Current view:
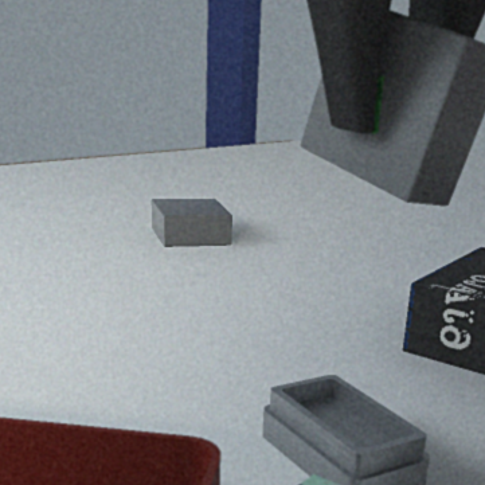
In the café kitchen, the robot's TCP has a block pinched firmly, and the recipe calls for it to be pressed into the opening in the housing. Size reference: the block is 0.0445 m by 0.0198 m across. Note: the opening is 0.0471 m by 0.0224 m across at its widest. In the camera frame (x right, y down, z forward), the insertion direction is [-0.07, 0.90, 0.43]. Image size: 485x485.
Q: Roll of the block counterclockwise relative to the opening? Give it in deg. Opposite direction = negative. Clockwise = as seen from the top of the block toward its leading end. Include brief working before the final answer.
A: Across its leading end, its midline runs from (322, 150) to (427, 204)
Matched to the opening, that would run from (331, 152) to (418, 203)
So it's rolled about 10° counterclockwise
=> 10
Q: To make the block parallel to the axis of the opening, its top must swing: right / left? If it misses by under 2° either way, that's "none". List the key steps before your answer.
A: Leading end at (372, 176)
30 mm back along its center line: (409, 70)
If it were straight, that would be at (383, 65)
The difference has a component of 26.2 px right
At about 3.66 px/mm, that's 26.2 / 3.66 = 7.2 mm
Its top leans asin(7.2 / 30) = 14° that way, so its leading end points left
=> left
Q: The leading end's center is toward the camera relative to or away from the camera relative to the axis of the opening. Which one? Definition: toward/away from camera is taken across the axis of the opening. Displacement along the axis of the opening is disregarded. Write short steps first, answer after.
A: Leading end at (372, 176), opening at (345, 410)
Gap along the axis ≈ 77.9 mm
Pushed straight in, it lands at (347, 415)
Its miss has a component of 4.9 px toward the camera
Scale that way ≈ 1.35 px/mm
Offset = 4.9 / 1.35 = 3.6 mm
=> toward
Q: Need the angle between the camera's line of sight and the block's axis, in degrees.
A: 81
